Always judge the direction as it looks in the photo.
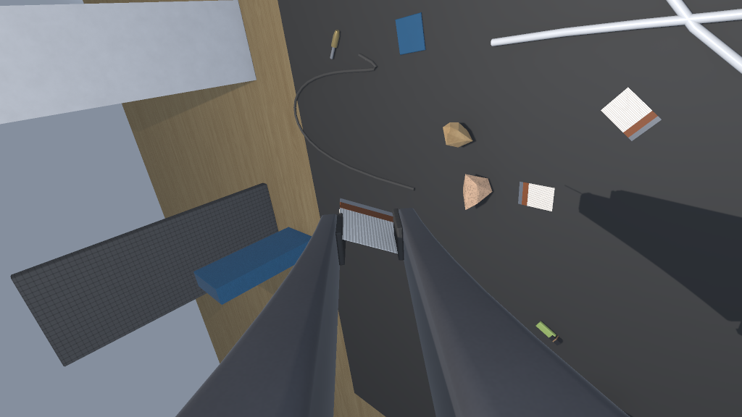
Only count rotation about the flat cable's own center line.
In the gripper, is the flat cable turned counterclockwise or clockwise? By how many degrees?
clockwise, 23°
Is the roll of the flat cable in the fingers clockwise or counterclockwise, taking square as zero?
clockwise
